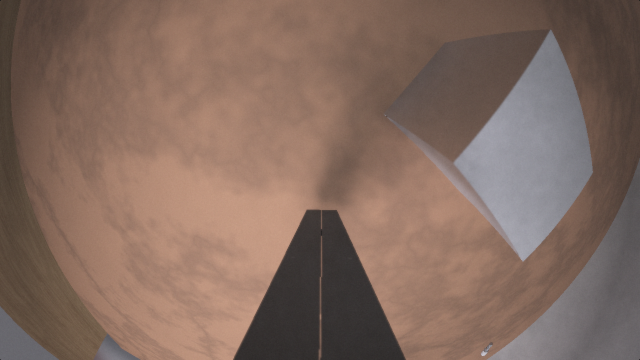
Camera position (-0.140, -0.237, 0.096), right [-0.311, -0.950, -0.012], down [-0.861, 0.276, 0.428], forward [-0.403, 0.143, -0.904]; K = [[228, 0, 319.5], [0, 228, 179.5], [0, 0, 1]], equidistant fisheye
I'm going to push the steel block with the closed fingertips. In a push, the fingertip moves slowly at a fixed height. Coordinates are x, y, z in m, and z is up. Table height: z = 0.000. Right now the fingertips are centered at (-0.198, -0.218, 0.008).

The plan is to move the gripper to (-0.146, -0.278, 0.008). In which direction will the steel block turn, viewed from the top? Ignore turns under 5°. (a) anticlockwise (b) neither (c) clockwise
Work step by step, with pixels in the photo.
The push goes from (321, 218) to (425, 69).
In the photo, it goes mostly up.
The center of mass is at (493, 137). Projected to the push's height, it's at (464, 124).
The push's line passes left of the center of mass.
Pushing up, left of the center of mass, turns it clockwise.
Answer: c
